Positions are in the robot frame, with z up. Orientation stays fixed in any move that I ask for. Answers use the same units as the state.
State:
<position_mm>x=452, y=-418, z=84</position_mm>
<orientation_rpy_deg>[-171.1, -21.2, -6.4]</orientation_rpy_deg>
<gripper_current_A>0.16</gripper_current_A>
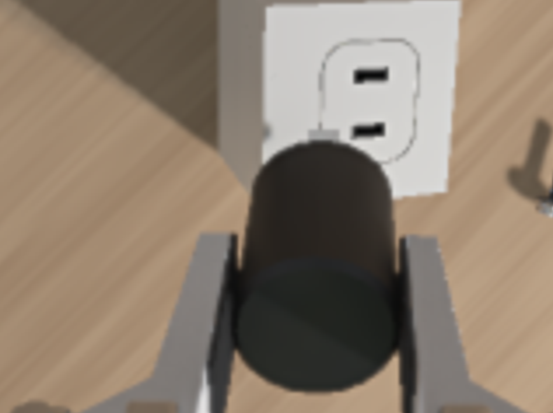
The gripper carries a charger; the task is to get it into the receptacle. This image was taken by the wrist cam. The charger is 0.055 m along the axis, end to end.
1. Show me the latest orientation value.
[-171.1, -21.2, -6.4]
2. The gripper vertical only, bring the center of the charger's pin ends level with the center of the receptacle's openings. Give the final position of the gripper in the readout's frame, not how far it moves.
x=452, y=-418, z=76
